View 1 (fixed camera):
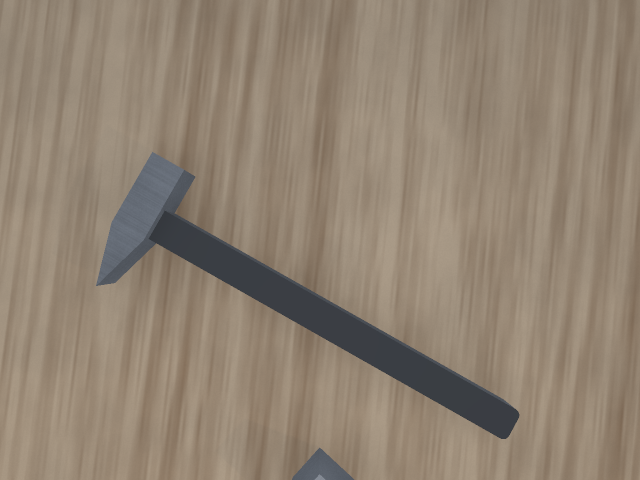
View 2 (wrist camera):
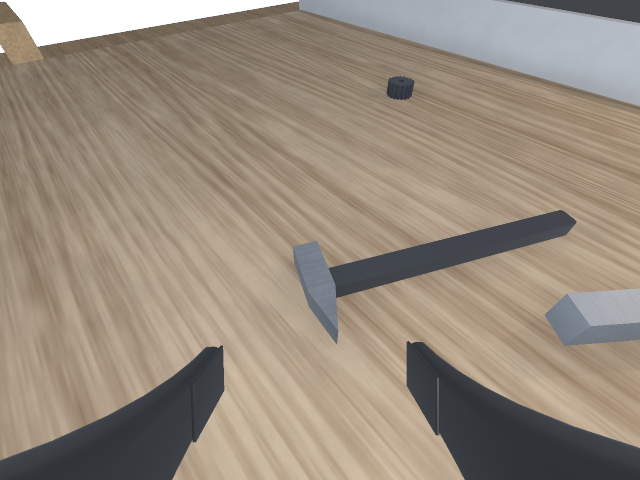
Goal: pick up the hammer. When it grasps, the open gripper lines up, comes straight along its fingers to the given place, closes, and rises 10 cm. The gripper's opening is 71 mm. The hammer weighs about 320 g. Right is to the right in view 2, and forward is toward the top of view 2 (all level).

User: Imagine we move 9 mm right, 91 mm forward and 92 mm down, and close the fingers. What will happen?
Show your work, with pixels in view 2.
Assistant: Open fingertips: (284, 296) and (373, 295)
Their height above the table: 13 mm
Way in: clear.
The fingers overlap it by 22 mm from their tips.
Width at the pads: 23 mm
Once gripped, the pads press on it about 10° from head-on.
Weight: about 320 g
Center of mass: (341, 276)
The pads can hold that.
Answer: It's held firmly, and lifts cleanly.

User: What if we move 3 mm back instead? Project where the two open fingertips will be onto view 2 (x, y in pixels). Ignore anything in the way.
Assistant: (222, 375) and (407, 370)

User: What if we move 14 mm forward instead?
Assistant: (231, 333) and (400, 329)

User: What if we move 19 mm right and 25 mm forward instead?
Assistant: (277, 309) and (437, 306)

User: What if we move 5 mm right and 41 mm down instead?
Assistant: (252, 400) and (398, 396)
